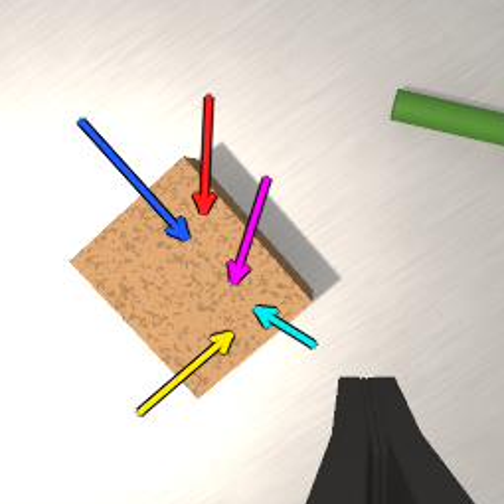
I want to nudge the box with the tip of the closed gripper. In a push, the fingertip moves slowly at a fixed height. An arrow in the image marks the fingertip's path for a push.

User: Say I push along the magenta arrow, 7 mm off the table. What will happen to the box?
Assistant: It slides, and turns clockwise by about 20° (seen from above).
